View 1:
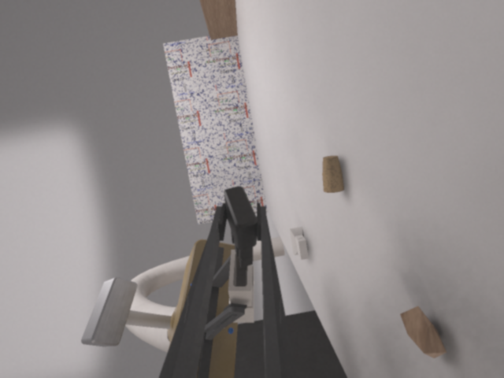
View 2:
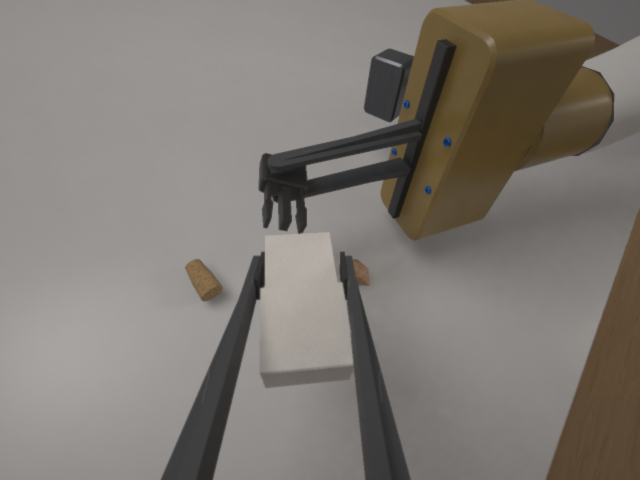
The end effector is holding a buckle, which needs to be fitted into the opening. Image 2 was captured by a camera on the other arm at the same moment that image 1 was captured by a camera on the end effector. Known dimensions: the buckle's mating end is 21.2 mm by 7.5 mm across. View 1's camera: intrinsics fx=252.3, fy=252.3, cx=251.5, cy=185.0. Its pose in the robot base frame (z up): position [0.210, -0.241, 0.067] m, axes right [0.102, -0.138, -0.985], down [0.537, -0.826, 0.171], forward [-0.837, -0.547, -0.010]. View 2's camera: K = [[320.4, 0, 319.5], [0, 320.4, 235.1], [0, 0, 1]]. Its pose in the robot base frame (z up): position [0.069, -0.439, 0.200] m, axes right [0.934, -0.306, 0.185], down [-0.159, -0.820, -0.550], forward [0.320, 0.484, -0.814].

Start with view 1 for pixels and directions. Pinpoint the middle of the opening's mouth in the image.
(240, 268)
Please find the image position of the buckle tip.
(241, 252)
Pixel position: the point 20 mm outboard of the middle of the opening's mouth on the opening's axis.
(239, 252)
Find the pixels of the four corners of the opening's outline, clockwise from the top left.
(234, 253), (247, 253), (247, 286), (232, 286)
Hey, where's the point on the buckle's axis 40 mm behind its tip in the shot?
(240, 212)
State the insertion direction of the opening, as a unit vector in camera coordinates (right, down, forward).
[0.01, 0.70, 0.72]
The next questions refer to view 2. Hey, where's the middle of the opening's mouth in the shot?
(297, 243)
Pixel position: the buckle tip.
(285, 226)
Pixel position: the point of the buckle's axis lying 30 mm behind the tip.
(283, 183)
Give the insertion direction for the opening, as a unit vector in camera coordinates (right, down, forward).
[0.10, 0.77, -0.63]
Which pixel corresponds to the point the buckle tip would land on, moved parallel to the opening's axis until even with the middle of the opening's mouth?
(286, 245)
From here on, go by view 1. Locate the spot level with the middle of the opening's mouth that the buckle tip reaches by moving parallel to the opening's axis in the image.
(242, 261)
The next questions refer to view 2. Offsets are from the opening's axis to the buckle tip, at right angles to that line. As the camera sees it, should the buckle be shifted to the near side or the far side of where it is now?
the near side
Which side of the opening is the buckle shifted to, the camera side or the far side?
The far side, 1.0 mm.
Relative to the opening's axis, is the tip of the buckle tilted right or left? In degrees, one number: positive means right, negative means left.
0
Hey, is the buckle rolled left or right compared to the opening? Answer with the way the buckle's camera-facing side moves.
right
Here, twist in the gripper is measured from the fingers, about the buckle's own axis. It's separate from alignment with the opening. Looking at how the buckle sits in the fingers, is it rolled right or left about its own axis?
right
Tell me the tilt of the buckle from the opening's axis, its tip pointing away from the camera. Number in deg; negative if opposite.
-1
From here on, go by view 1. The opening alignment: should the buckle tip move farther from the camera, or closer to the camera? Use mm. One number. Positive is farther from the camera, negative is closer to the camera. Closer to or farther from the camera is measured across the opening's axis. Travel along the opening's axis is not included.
-5.0
